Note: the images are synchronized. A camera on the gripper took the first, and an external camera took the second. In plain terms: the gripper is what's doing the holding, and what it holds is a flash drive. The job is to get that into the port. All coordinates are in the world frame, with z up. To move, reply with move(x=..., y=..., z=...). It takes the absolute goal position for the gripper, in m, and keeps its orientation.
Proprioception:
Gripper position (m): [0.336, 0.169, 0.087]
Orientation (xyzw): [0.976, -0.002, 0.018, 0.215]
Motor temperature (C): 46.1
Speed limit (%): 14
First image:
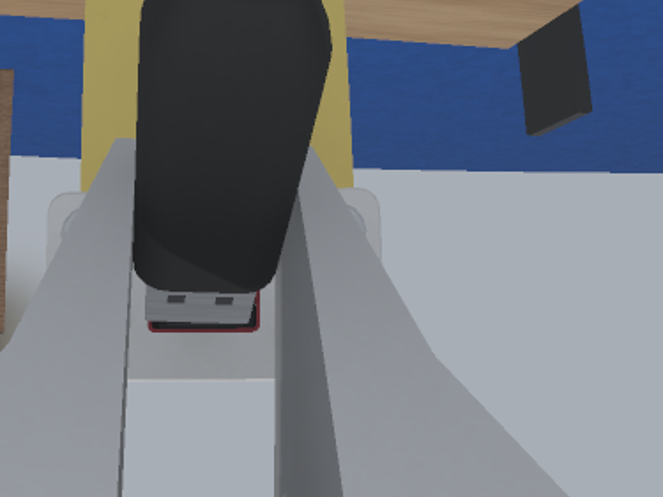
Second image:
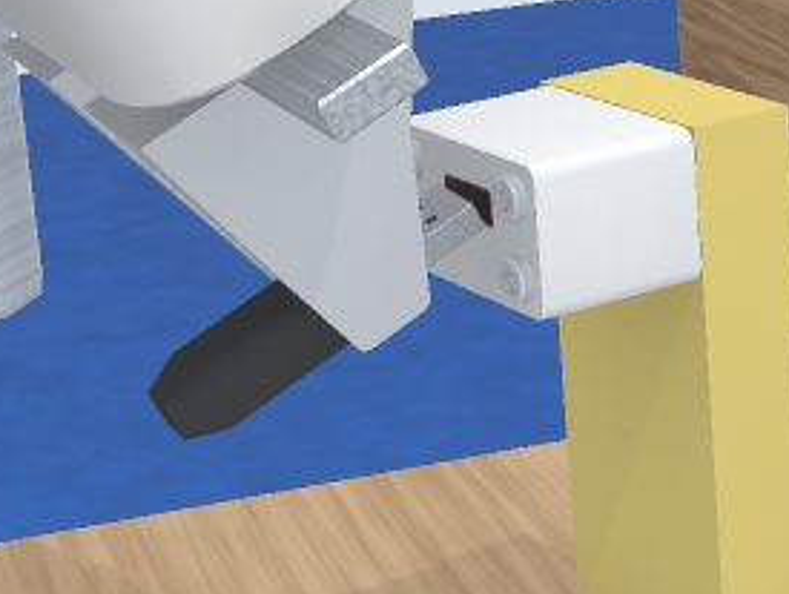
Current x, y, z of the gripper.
[0.336, 0.169, 0.087]
